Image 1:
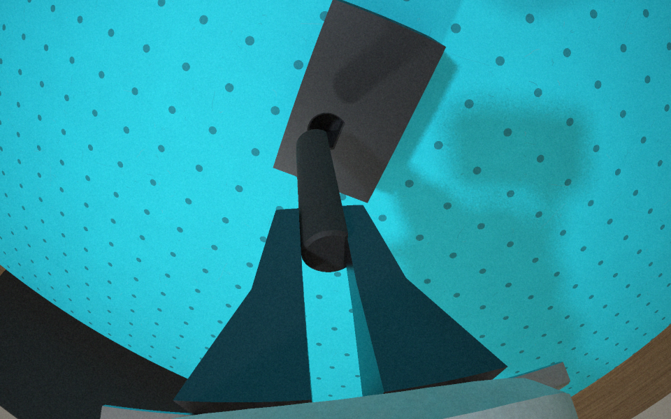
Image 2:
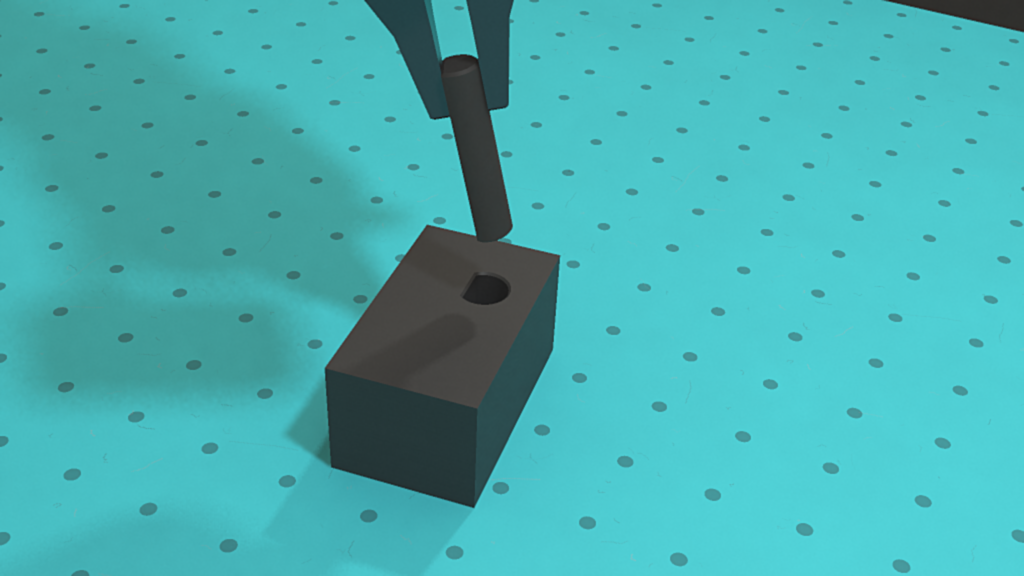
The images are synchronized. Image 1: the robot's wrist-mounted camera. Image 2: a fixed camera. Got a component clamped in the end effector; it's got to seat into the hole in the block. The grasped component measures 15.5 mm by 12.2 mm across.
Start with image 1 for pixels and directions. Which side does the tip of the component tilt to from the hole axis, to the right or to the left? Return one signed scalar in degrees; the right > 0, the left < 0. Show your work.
Tip at (315, 145)
50 mm back along its center line: (326, 225)
If it were straight, that would be at (289, 216)
The difference has a component of 38.6 px to the right
At about 3.52 px/mm, that's 38.6 / 3.52 = 11.0 mm
Its back end leans asin(11.0 / 50) = 13° that way, so its tip points to the left
Final answer: -13

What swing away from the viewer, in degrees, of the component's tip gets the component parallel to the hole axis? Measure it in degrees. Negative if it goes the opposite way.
0

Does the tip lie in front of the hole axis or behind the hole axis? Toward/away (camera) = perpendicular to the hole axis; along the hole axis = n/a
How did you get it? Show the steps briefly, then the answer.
Image 1: tip at (315, 145), hole at (327, 131)
Image 2: tip at (490, 231), hole at (483, 288)
Let g be the gap along the axis, d the offset away from image 1's camera, and s the offset to the right in image 1
s ≈ -3.0 mm
In image 1 it looks 6.8 mm out along the axis: 0.38 g + 0.93 d + 0.02 s = 6.8
In image 2 it looks 19.1 mm out along the axis: 0.79 g + 0.58 d + 0.18 s = 19.1
Solving: g = 27.8 mm, d = -4.0 mm
Final answer: in front

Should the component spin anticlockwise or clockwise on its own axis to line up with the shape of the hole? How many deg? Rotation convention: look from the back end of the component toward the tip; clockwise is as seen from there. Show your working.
Across its tip, its midline runs from (302, 146) to (327, 145)
Matched to the hole, that would run from (303, 142) to (326, 148)
So it's rolled about 20° anticlockwise
Final answer: clockwise, 20 degrees
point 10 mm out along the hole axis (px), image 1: (324, 139)
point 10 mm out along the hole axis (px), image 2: (484, 265)
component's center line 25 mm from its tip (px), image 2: (477, 166)
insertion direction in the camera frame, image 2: [-0.04, 0.80, 0.60]
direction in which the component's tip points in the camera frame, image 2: [0.17, 0.82, 0.55]
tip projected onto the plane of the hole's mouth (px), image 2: (488, 295)
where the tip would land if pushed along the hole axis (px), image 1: (323, 122)
